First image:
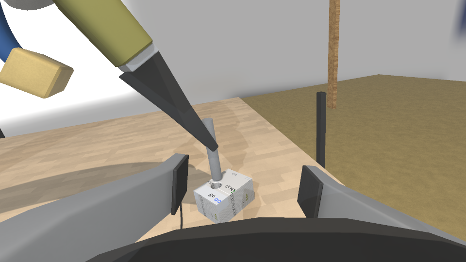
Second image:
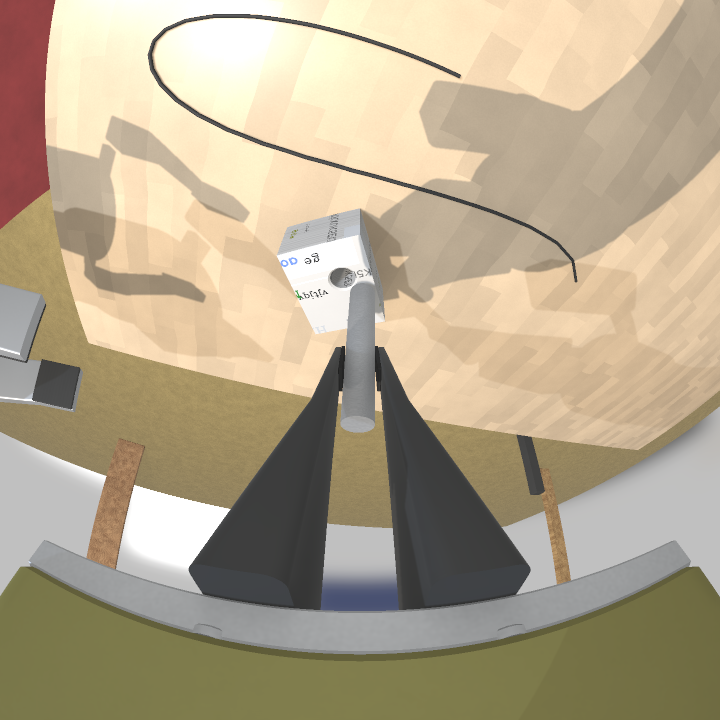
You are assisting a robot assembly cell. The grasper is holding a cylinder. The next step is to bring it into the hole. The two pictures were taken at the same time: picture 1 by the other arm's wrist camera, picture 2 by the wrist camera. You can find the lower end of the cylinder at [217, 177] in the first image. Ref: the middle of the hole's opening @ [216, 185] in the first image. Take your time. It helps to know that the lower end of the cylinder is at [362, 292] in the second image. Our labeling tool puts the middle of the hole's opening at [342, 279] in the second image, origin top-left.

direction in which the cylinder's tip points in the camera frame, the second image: [0.03, -0.77, 0.64]
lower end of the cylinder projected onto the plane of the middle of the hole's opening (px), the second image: [362, 289]
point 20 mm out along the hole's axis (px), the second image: [340, 305]
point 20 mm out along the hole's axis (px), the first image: [213, 170]
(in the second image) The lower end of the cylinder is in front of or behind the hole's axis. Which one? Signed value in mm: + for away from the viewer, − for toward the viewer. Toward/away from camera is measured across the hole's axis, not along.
6
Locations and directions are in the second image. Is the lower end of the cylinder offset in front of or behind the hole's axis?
behind
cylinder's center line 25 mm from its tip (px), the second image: [361, 327]
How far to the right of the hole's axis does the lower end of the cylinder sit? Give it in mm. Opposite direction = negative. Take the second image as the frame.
10
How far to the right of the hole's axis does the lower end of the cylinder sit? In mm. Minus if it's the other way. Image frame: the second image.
10
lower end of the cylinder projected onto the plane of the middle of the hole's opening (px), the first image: [217, 179]
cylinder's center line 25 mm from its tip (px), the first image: [213, 159]
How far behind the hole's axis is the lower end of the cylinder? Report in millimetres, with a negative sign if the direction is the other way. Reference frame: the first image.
11
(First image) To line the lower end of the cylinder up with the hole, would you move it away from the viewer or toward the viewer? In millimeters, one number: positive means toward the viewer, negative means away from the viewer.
11
